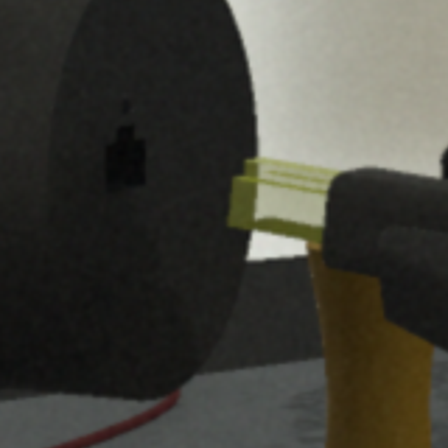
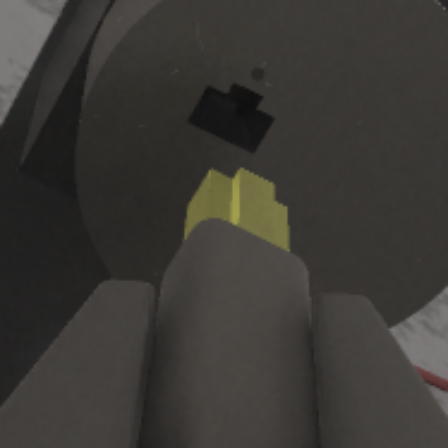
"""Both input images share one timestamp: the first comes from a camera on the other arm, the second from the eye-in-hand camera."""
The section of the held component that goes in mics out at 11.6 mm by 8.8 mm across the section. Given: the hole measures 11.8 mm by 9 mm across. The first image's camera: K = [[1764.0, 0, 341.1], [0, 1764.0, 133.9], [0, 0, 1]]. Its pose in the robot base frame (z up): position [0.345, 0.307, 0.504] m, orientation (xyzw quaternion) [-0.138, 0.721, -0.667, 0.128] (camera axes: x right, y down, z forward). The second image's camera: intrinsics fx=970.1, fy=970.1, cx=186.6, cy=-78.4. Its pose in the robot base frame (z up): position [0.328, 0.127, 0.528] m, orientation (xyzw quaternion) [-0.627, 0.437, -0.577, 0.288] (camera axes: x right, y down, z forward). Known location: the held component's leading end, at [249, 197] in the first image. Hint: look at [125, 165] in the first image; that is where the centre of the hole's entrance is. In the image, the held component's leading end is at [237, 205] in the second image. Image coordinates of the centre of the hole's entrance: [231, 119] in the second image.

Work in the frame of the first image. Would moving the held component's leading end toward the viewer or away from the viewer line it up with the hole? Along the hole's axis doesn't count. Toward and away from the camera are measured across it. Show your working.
The first image: tip at [249, 197], hole at [125, 165]
The second image: tip at [237, 205], hole at [231, 119]
Let g be the gap along the axis, d the offset away from the first image's camera, and s the offset downward in the first image
s ≈ 3.8 mm
In the first image it looks 17.3 mm out along the axis: 0.88 g + 0.48 d = 17.3
In the second image it looks -1.7 mm across the axis (right is positive): 0.68 d - 0.73 s = -1.7
Solving: g = 18.8 mm, d = 1.6 mm
Answer: Toward

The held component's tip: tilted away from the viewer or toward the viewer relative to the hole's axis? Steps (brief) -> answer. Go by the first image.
Tip at [249, 197]
20 mm back along its center line: [380, 221]
If it were straight, that would be at [385, 203]
The difference has a component of 3.0 px toward the viewer
At about 2.57 px/mm, that's 3.0 / 2.57 = 1.2 mm
Its tail end leans asin(1.2 / 20) = 3° that way, so its tip points away from the viewer
Answer: Away

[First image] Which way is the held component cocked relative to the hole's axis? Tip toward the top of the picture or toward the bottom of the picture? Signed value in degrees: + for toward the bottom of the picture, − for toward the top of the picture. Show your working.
Tip at [249, 197]
20 mm back along its center line: [380, 221]
If it were straight, that would be at [385, 203]
The difference has a component of 18.3 px toward the bottom of the picture
At about 7.45 px/mm, that's 18.3 / 7.45 = 2.5 mm
Its tail end leans asin(2.5 / 20) = 7° that way, so its tip points toward the top of the picture
Answer: -7

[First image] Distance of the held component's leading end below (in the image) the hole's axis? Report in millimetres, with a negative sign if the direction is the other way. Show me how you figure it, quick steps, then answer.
Tip at [249, 197], hole at [125, 165]
Gap along the axis ≈ 18.8 mm
Pushed straight in, it lands at [129, 192]
Its miss has a component of 26.4 px toward the bottom of the picture
Scale that way ≈ 7.03 px/mm
Offset = 26.4 / 7.03 = 3.8 mm
Answer: 3.8
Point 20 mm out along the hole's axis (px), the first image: [254, 170]
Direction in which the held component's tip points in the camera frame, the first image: [-0.89, -0.15, 0.42]
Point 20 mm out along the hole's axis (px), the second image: [244, 182]
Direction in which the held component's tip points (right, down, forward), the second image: [0.07, -0.28, 0.96]
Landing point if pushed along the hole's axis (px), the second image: [225, 144]

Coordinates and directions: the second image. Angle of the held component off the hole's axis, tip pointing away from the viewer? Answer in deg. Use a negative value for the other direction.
-2

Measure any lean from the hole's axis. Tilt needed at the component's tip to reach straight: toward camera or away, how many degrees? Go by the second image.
Away, 2°
